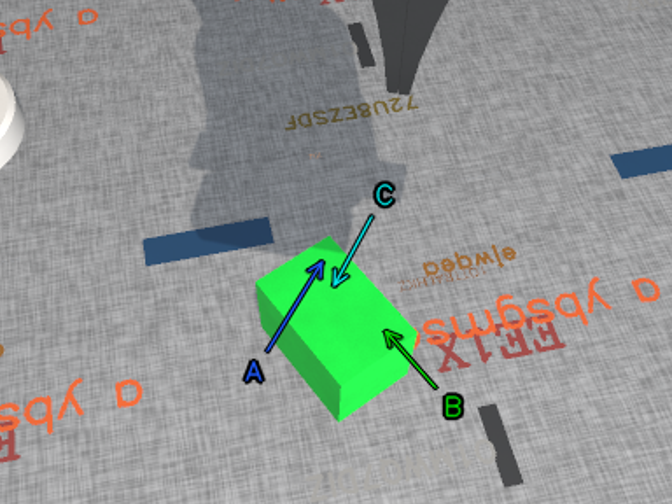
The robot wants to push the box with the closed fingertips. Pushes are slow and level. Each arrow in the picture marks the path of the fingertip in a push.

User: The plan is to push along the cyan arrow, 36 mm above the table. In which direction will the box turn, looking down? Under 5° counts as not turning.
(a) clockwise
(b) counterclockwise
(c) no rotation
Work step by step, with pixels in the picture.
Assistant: The push goes from (371, 216) to (334, 284).
In the picture, it goes mostly down.
The center of mass is at (333, 329). Projected to the push's height, it's at (334, 317).
The push's line passes left of the center of mass.
Pushing down, left of the center of mass, turns it counterclockwise.
Answer: b
